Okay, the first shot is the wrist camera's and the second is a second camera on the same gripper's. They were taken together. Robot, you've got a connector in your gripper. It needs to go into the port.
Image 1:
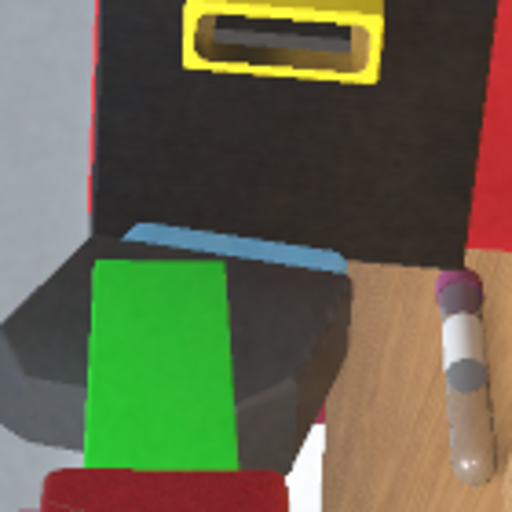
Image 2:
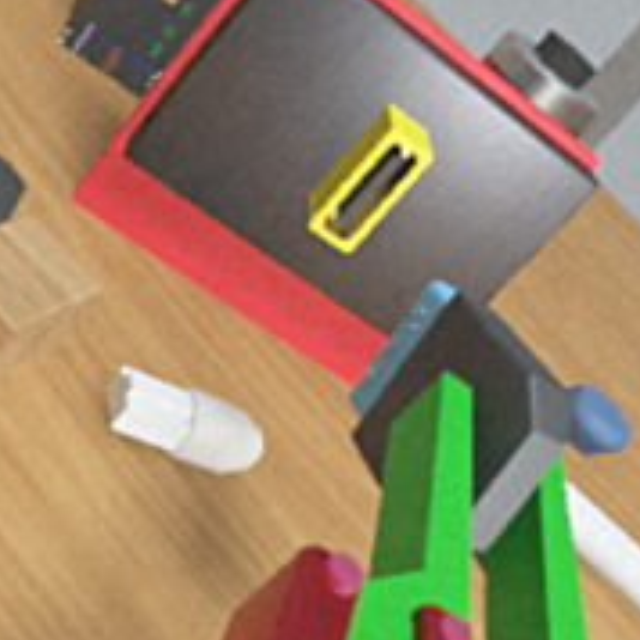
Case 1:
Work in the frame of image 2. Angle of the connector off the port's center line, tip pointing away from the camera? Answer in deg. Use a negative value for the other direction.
1
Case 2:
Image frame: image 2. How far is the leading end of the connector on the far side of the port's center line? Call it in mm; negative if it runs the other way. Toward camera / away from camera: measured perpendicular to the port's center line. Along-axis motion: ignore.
-2.0
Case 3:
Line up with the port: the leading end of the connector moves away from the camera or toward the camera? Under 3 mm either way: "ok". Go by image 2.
ok
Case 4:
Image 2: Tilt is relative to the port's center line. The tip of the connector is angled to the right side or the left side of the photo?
It is angled to the left side.
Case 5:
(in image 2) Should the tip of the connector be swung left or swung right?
It should be swung right.
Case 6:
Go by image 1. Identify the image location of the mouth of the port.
(282, 43)
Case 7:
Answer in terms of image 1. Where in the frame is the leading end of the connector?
(236, 266)
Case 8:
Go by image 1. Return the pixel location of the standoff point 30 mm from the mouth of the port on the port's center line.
(274, 128)
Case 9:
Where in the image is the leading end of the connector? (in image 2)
(404, 348)
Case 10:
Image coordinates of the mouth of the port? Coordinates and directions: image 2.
(370, 192)
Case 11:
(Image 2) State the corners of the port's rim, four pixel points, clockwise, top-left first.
(395, 137), (423, 159), (346, 245), (317, 225)
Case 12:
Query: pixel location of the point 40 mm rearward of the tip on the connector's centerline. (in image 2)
(496, 476)
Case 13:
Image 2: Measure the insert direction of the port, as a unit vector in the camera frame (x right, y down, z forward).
[-0.14, -0.42, 0.90]
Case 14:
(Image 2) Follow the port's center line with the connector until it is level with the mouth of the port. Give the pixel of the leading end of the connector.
(379, 183)
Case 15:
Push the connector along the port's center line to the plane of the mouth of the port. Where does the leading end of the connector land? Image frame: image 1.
(262, 40)
